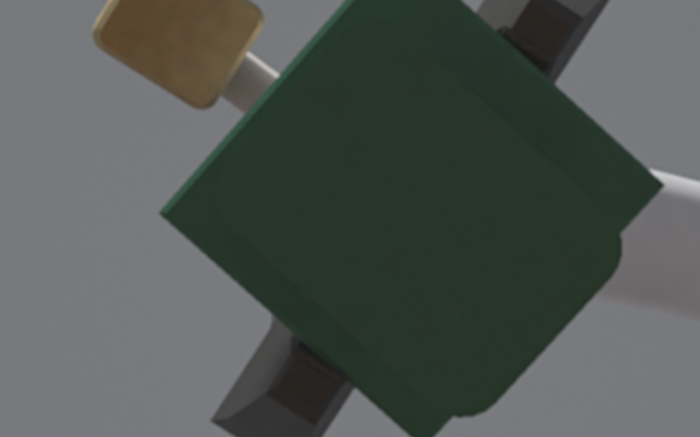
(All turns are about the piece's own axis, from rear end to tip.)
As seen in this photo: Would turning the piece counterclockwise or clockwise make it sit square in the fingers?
Counterclockwise
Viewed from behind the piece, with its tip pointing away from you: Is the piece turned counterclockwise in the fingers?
Yes
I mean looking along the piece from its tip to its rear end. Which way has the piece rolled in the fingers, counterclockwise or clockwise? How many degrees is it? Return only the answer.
9 degrees clockwise
